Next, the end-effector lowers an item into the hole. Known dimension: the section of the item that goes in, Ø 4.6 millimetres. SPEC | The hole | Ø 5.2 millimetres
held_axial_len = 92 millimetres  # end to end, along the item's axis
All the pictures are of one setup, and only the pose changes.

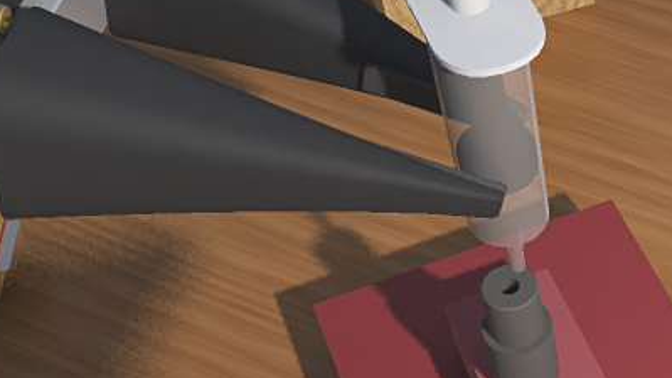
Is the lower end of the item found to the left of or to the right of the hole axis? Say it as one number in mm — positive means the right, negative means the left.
+2.8
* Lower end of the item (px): [517, 266]
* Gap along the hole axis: 7.5 mm

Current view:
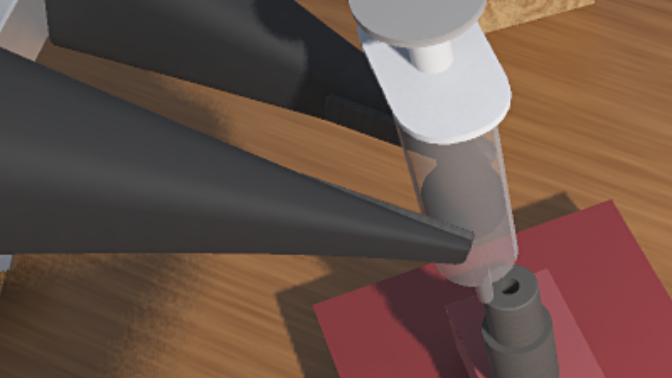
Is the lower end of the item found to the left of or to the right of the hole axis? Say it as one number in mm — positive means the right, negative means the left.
-6.0
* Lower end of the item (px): [486, 296]
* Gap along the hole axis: 7.6 mm

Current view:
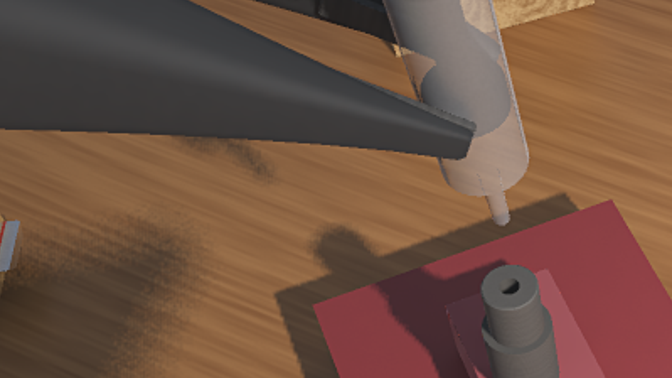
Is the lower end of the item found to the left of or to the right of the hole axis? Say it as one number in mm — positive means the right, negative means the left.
+1.2
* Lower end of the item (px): [501, 219]
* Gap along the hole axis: 28.1 mm

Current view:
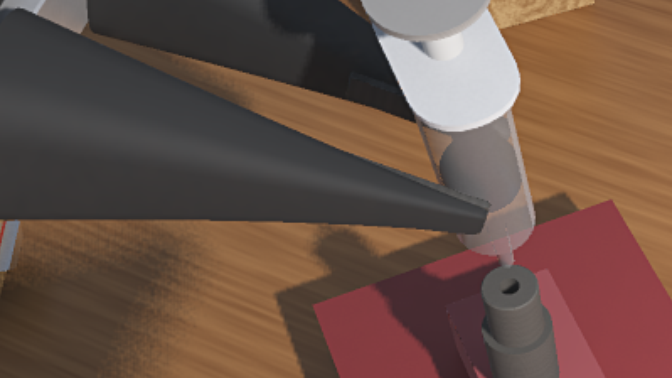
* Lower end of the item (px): [506, 261]
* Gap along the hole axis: 5.2 mm

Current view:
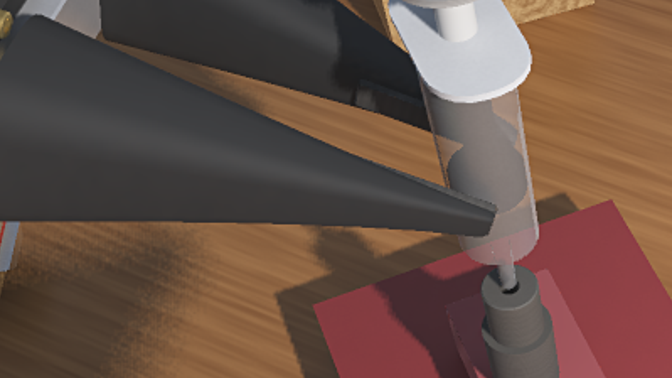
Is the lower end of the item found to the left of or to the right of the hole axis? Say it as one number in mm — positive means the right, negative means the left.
0.0
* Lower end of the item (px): [508, 283]
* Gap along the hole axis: 1.3 mm

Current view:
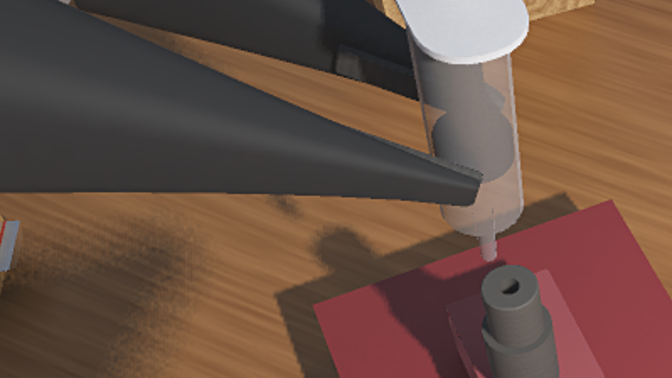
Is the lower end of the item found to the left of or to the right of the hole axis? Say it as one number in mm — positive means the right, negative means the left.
-3.4
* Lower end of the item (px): [488, 255]
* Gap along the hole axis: 11.9 mm

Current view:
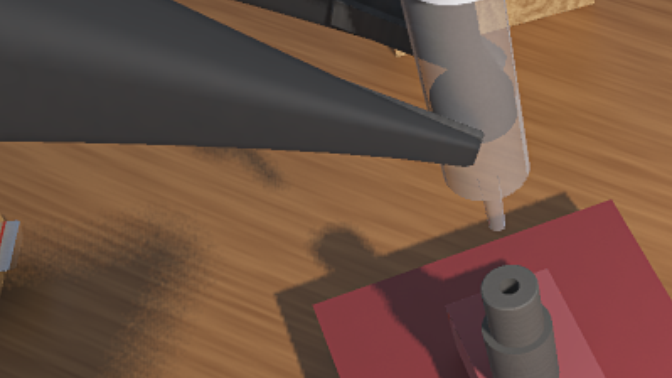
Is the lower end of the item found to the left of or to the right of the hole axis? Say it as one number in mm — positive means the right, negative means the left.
0.0
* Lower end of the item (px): [497, 225]
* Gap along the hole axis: 22.9 mm

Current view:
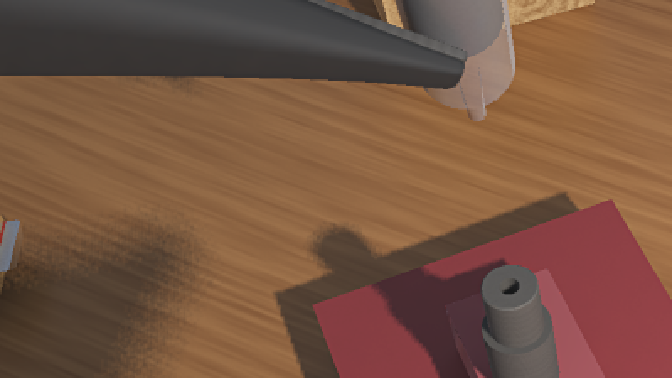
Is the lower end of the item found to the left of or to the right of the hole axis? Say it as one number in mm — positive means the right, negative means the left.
+0.3
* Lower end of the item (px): [477, 113]
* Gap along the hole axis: 55.7 mm
